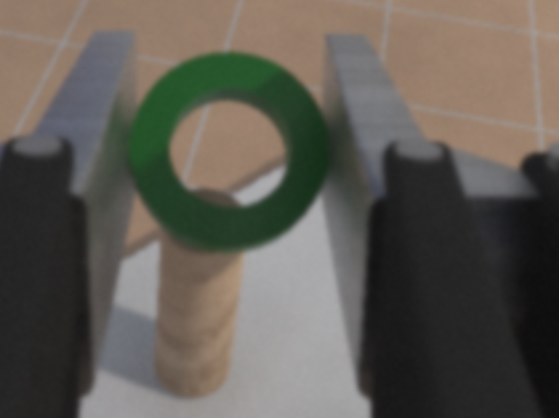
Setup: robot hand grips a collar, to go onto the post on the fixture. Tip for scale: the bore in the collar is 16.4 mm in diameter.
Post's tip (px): (205, 214)
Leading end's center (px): (227, 156)
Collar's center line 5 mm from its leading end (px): (230, 148)
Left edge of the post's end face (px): (169, 211)
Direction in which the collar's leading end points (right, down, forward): [-0.10, 0.31, 0.95]
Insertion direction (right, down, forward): [-0.09, 0.77, 0.64]
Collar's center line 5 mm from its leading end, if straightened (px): (230, 131)
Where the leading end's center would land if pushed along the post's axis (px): (220, 222)
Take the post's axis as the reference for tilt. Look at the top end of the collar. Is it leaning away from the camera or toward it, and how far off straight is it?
Toward the camera, 32 degrees
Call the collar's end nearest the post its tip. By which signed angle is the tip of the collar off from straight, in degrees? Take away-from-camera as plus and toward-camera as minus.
+32°
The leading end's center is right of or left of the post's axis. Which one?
Right
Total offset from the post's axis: 2.7 mm
